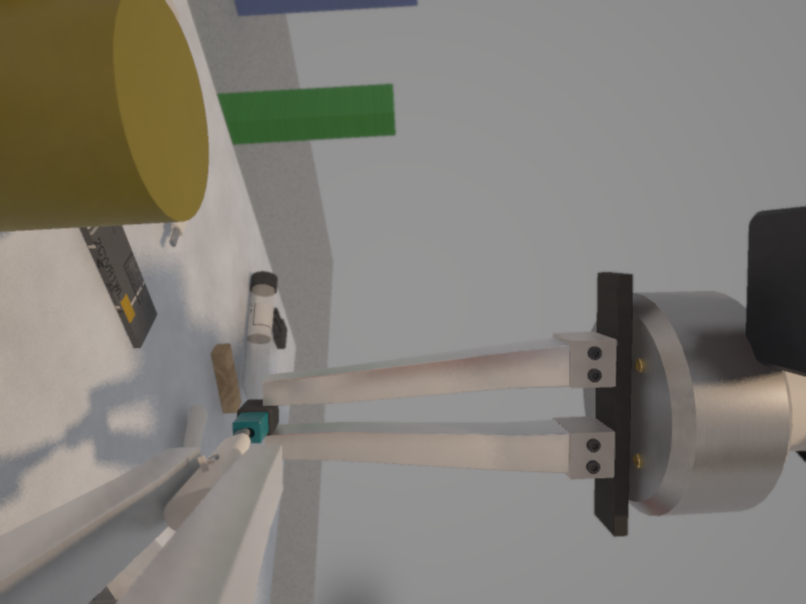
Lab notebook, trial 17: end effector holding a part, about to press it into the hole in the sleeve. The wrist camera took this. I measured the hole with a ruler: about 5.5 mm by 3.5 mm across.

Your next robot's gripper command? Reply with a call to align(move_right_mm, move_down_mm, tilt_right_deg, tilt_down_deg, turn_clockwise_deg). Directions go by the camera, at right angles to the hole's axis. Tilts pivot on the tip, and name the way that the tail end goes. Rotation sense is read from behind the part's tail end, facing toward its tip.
align(1.2, 0.2, -4, 1, 17)

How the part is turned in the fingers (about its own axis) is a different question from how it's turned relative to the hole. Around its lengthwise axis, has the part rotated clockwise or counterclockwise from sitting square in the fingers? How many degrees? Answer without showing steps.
counterclockwise, 17 degrees
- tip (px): (242, 433)
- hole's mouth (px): (246, 433)
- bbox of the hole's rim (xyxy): [238, 427, 255, 438]
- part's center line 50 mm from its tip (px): (203, 496)
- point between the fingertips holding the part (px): (225, 469)
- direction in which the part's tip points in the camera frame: [-0.09, -0.07, 0.99]
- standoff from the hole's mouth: 0.7 mm
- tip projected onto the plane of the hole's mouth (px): (242, 432)
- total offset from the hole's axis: 1.2 mm
